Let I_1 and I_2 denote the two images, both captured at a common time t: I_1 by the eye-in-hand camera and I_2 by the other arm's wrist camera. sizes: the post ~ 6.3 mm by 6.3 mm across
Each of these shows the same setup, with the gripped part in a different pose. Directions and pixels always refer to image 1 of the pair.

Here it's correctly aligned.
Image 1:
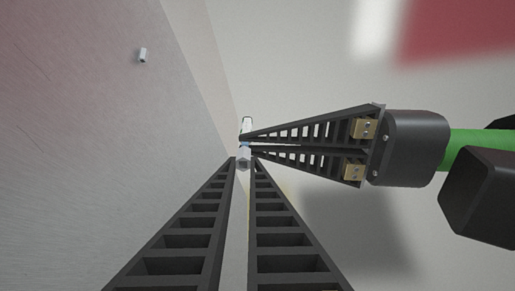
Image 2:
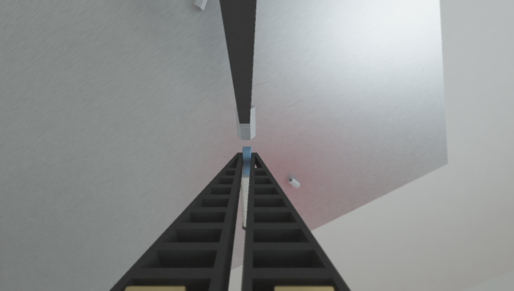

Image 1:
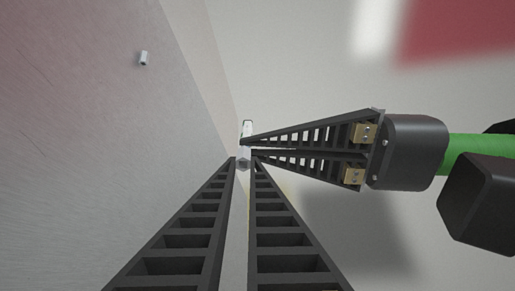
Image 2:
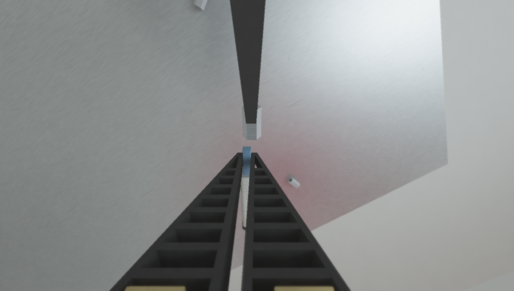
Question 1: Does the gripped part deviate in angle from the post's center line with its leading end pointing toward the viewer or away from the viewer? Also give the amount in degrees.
0 deg
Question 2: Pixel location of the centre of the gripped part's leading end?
(244, 152)
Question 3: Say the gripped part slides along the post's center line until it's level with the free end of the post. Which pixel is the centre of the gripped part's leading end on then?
(244, 147)

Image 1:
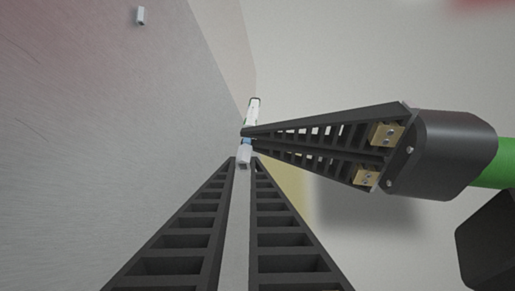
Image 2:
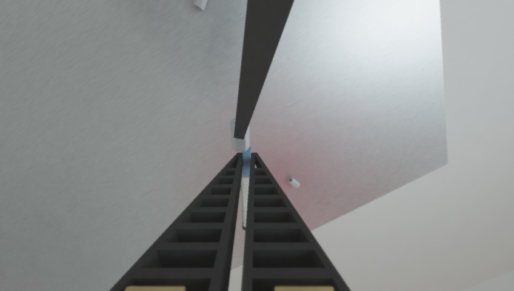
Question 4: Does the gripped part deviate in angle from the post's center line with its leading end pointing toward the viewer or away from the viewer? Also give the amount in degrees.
0 deg
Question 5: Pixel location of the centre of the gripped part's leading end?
(245, 149)
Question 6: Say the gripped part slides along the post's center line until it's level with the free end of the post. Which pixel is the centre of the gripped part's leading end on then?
(245, 148)

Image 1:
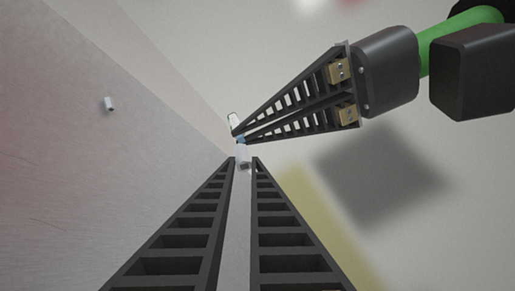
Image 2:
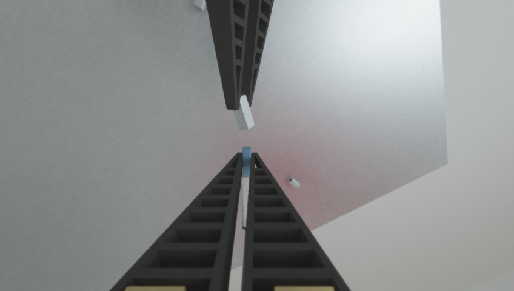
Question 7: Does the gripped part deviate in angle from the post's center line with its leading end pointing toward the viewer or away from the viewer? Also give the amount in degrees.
16 deg toward
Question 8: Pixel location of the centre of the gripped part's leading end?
(239, 148)
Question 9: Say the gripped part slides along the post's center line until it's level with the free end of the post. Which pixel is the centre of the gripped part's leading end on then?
(237, 141)

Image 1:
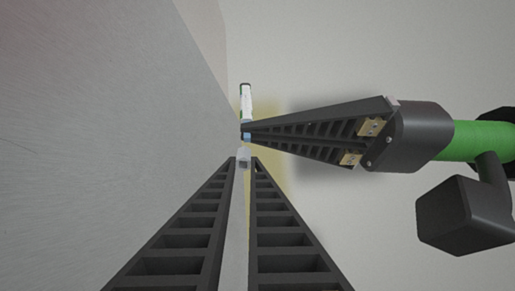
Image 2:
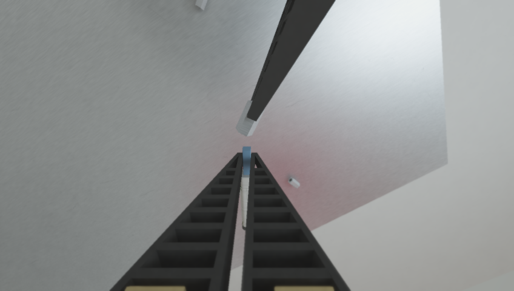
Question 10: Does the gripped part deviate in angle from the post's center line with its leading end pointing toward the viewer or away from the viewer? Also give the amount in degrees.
25 deg away
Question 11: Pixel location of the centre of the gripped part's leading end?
(244, 152)
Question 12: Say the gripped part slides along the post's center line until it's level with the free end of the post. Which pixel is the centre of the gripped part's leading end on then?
(244, 141)
